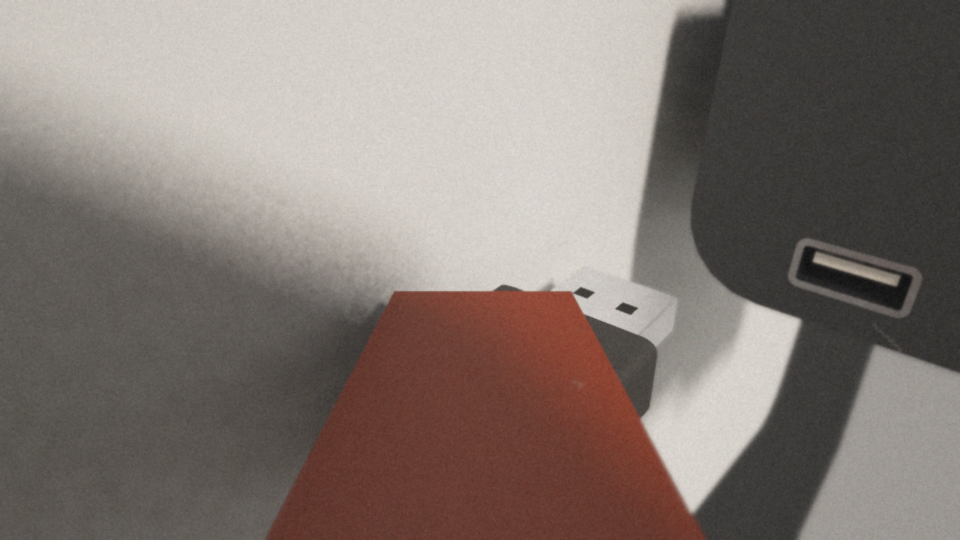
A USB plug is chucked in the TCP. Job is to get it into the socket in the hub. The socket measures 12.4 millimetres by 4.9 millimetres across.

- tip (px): (627, 296)
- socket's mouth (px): (851, 277)
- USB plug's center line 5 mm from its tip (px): (606, 315)
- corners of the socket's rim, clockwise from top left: (804, 244), (914, 275), (900, 312), (794, 278)
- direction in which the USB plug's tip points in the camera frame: [0.62, -0.39, 0.68]
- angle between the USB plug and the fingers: 38°
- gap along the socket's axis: 21.4 mm
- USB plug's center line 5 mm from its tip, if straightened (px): (606, 312)
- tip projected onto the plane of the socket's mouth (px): (699, 244)
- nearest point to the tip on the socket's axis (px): (802, 345)
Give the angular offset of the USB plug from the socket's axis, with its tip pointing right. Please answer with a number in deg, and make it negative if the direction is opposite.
1
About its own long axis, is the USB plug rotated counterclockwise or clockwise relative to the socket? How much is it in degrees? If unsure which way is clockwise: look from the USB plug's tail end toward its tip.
counterclockwise, 1°
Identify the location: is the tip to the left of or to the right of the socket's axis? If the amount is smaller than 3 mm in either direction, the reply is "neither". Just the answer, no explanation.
left
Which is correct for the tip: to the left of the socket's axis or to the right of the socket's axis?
left
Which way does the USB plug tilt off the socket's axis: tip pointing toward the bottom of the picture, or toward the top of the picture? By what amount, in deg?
up, 5°
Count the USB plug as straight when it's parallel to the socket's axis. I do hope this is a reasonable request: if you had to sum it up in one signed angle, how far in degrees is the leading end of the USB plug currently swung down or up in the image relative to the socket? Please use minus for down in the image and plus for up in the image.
+5°
